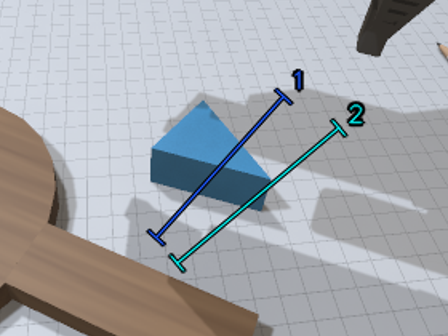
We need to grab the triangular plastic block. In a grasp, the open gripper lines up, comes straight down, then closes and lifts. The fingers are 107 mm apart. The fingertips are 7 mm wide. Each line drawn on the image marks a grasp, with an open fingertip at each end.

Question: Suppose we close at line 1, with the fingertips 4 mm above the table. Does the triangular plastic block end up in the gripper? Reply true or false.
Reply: true
